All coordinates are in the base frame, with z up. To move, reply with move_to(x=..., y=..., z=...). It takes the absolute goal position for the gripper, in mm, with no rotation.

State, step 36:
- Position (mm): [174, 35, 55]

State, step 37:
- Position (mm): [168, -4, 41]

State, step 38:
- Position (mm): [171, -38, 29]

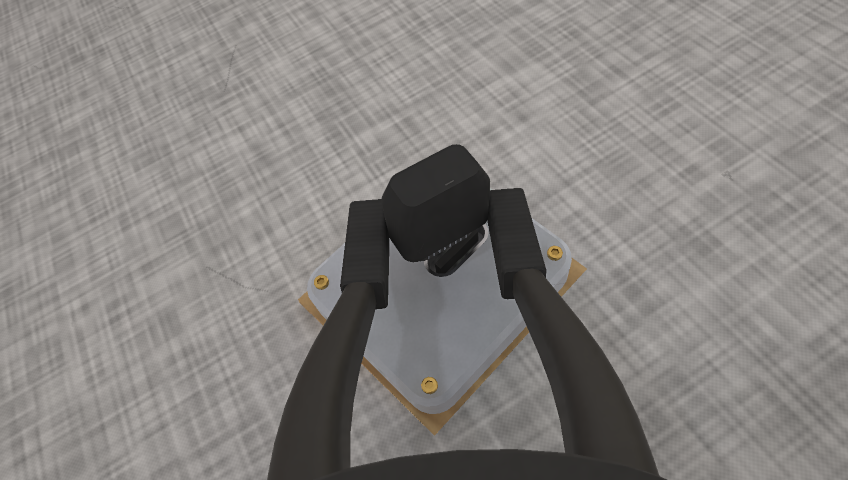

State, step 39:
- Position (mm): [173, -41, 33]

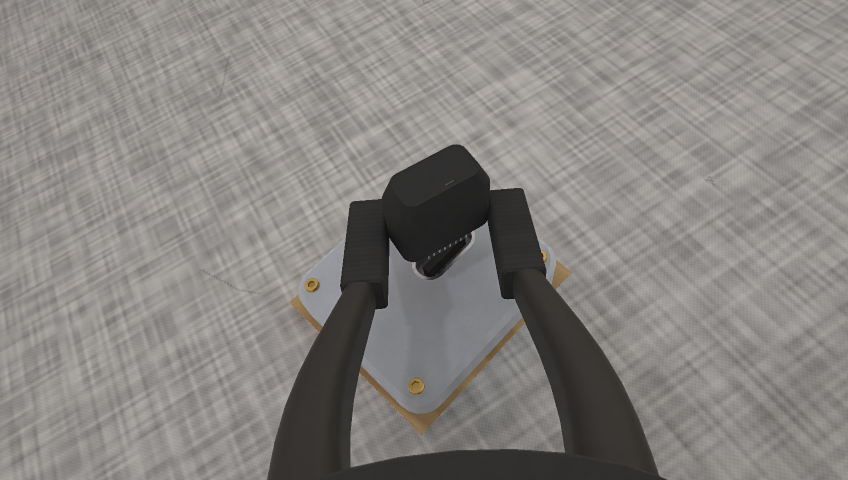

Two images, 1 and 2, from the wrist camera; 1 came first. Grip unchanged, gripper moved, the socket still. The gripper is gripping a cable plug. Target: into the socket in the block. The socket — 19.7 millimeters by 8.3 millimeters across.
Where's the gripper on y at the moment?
-41 mm
